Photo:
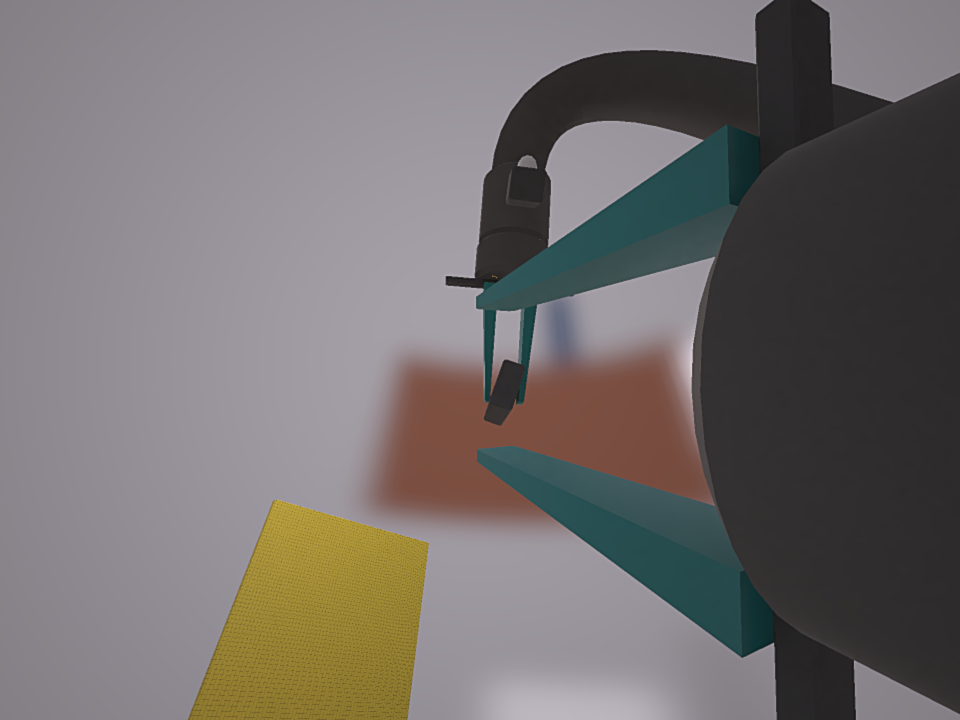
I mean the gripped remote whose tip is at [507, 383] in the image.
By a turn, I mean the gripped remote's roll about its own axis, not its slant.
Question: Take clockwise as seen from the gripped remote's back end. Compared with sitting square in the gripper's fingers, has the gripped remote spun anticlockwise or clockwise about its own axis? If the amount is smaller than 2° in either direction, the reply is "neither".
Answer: Anticlockwise

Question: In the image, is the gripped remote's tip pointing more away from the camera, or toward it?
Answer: Toward

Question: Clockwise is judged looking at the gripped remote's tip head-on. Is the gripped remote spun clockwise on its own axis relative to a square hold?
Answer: Yes

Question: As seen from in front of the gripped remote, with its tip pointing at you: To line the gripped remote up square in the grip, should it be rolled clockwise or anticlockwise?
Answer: Anticlockwise

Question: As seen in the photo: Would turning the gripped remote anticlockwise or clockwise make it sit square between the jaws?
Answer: Anticlockwise
